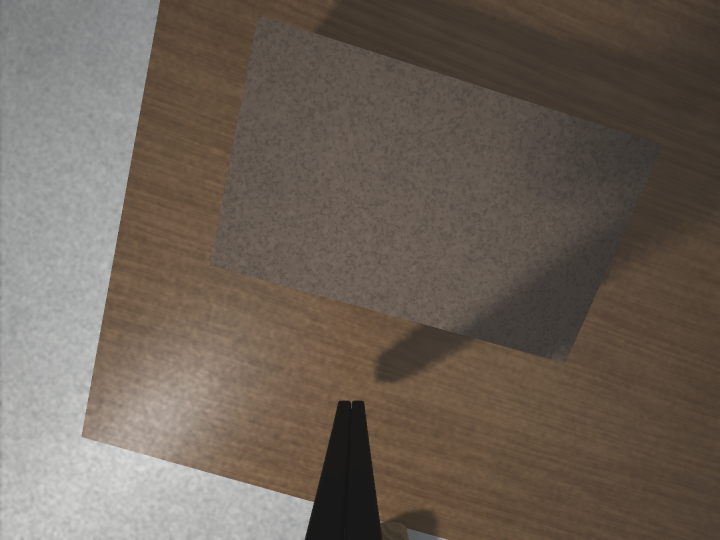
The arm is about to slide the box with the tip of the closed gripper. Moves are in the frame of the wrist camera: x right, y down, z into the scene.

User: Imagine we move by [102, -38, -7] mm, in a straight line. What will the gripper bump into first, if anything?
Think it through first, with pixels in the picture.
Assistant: Path of the gripper's tip: [351, 412] to [623, 321]
Height above the table: 13 mm to 13 mm
After 66 mm, a finger hits the box at [549, 359].
Answer: The box
